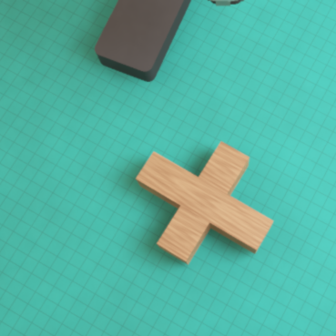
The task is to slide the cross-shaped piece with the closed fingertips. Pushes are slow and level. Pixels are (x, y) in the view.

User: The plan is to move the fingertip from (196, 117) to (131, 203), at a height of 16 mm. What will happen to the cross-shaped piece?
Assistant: It slides, and turns counterclockwise by about 45° (seen from above).
